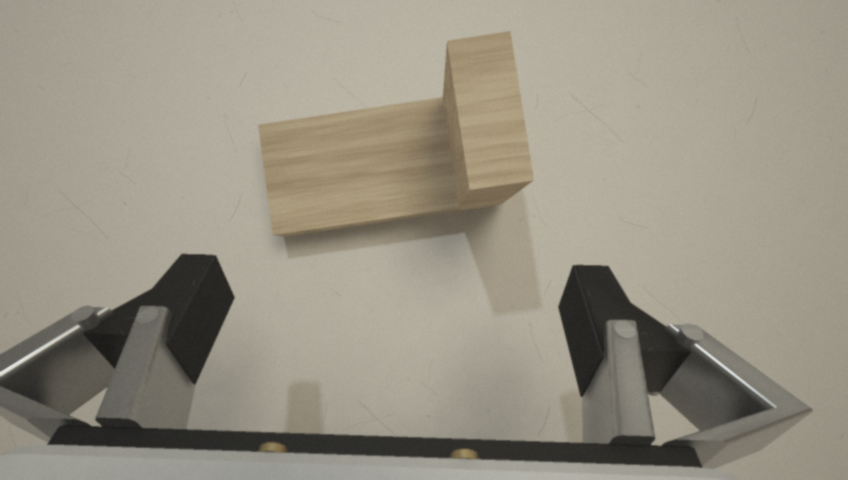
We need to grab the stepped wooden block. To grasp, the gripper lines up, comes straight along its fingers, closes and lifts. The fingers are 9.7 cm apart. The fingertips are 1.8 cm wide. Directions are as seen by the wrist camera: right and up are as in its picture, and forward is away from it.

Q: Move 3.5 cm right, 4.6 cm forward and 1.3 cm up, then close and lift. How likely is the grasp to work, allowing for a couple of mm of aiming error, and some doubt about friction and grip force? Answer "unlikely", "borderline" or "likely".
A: unlikely

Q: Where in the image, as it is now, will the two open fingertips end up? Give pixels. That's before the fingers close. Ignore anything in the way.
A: (368, 233) and (615, 240)

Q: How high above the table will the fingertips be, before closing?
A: 1.4 cm

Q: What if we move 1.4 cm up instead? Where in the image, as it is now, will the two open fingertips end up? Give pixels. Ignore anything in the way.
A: (226, 227) and (564, 236)

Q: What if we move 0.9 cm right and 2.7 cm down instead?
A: (257, 371) and (596, 381)

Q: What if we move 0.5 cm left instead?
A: (207, 277) and (546, 286)

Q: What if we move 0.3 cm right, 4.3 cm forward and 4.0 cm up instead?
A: (283, 164) and (535, 170)

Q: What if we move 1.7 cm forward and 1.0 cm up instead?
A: (249, 242) and (547, 250)

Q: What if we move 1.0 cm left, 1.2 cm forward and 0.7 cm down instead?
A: (213, 296) and (521, 305)

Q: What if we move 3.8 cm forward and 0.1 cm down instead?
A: (272, 271) and (531, 278)

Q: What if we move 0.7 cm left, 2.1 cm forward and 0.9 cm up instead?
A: (232, 245) and (522, 253)
